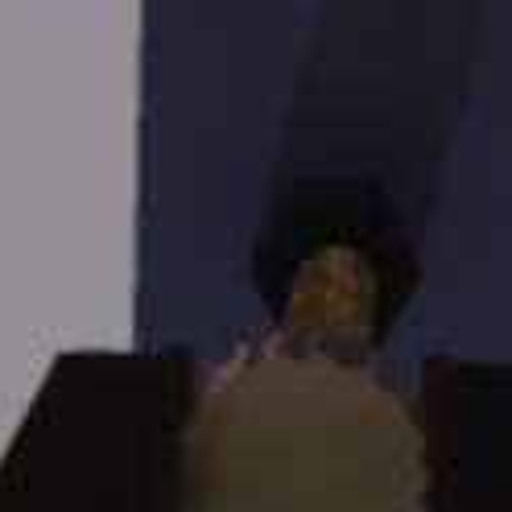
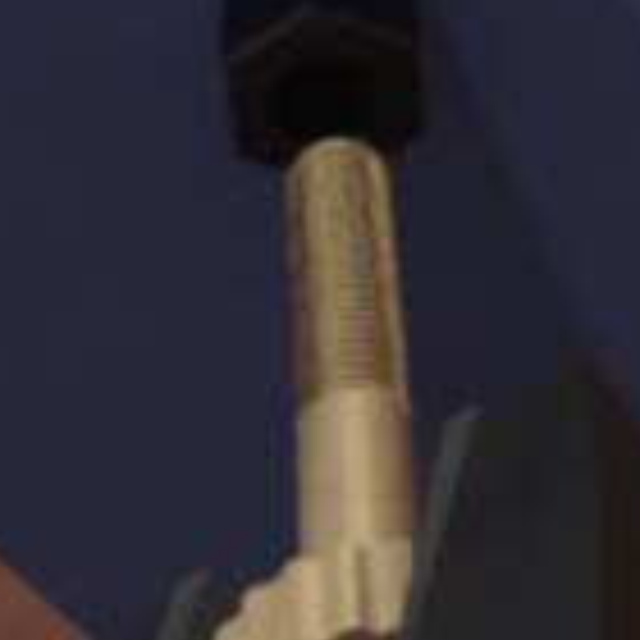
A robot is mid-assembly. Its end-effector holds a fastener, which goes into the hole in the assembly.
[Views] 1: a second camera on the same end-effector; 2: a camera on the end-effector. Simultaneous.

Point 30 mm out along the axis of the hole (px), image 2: (327, 433)
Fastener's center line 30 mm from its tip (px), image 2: (359, 522)
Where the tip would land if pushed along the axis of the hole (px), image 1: (335, 263)
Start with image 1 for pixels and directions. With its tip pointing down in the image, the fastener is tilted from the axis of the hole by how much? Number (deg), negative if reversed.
-1
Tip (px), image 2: (338, 179)
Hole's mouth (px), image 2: (324, 102)
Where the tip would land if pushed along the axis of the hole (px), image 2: (337, 114)
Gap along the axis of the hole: 7 mm
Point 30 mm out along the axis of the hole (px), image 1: (337, 382)
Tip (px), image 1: (335, 283)
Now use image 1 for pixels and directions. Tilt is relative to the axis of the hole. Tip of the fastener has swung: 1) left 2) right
2
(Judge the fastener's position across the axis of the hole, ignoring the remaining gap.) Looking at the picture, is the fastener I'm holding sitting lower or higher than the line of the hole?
higher
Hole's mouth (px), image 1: (335, 278)
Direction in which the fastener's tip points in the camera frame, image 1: [0.06, -0.10, 0.99]
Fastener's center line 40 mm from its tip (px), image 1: (307, 451)
